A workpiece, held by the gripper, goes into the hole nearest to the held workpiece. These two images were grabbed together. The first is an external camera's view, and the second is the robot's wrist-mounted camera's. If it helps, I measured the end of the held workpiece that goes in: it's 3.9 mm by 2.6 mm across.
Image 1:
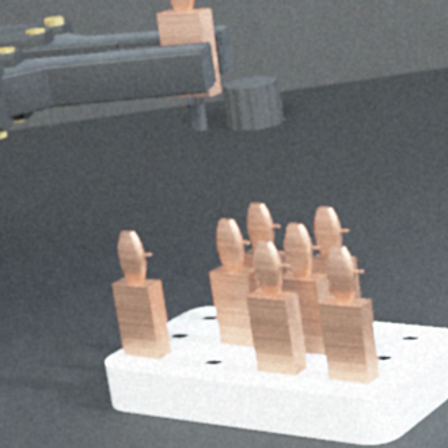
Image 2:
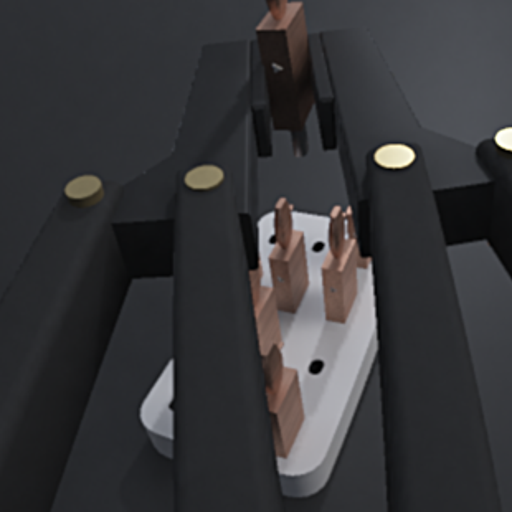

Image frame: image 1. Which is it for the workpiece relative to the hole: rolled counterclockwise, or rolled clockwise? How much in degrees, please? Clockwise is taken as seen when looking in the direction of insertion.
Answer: counterclockwise, 6 degrees

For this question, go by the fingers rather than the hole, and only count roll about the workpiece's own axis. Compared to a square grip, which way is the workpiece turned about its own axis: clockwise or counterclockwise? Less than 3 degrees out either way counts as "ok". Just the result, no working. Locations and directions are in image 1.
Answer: clockwise

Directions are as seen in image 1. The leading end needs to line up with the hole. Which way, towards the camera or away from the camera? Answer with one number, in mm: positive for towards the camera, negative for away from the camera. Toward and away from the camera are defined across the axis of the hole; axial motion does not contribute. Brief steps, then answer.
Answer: Image 1: leading end at (199, 129), hole at (213, 362)
Image 2: leading end at (301, 151), hole at (316, 366)
Let g be the gap along the axis, d the offset away from image 1's camera, and s the offset to the right in image 1
s ≈ 5.0 mm
In image 1 it looks 54.2 mm out along the axis: 0.94 g + 0.35 d = 54.2
In image 2 it looks 2.0 mm across the axis (right is positive): -0.97 d - 0.24 s = 2.0
Solving: g = 58.9 mm, d = -3.3 mm
Answer: -3.3
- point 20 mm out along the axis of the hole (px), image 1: (201, 285)
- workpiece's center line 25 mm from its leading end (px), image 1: (185, 22)
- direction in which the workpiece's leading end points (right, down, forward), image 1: [0.09, 0.95, 0.30]
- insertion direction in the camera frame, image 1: [0.11, 0.93, 0.34]
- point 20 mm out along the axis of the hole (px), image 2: (309, 313)
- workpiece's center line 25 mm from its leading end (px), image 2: (282, 29)
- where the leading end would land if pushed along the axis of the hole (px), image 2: (322, 348)
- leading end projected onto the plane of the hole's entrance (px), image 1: (234, 363)
